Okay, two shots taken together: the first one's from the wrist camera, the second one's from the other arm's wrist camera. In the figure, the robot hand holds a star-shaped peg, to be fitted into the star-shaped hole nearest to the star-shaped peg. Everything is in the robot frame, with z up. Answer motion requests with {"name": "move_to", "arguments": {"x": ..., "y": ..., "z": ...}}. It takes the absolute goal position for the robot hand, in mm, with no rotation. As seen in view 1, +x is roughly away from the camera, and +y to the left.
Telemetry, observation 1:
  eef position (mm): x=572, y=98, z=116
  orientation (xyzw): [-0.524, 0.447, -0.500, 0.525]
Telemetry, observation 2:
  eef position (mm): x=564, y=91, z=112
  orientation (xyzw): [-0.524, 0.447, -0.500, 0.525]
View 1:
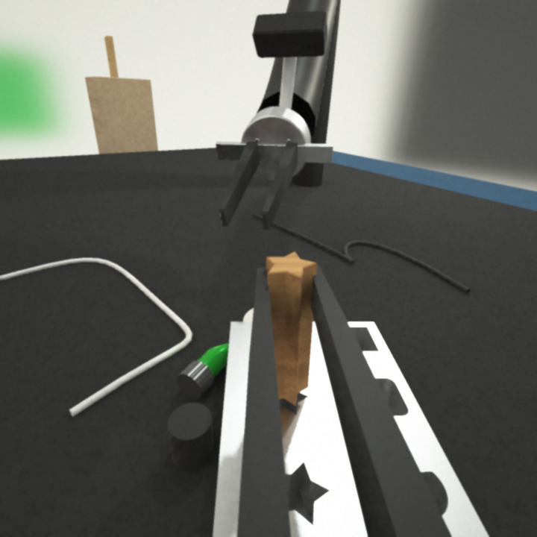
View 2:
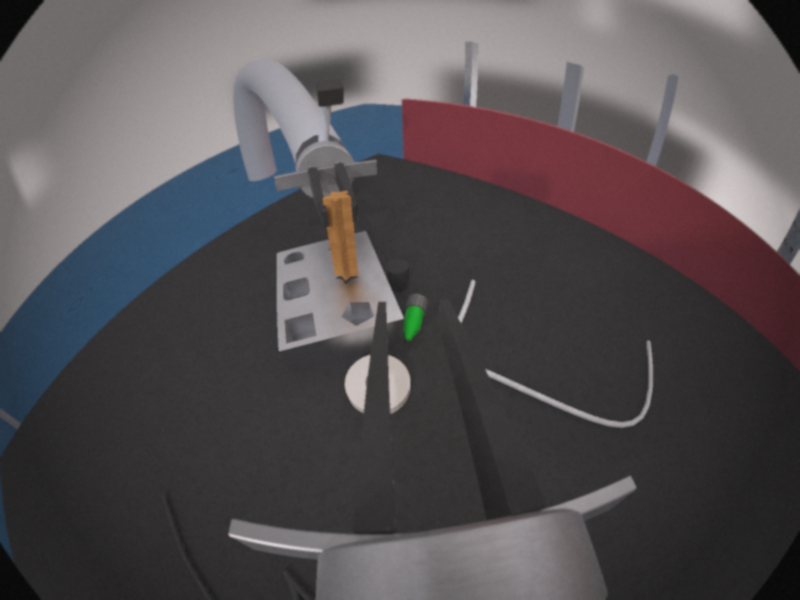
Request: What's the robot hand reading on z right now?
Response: 112 mm
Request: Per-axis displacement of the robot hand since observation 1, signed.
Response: x=-8, y=-7, z=-4
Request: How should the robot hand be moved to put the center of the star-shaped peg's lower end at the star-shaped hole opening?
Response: {"name": "move_to", "arguments": {"x": 562, "y": 91, "z": 108}}
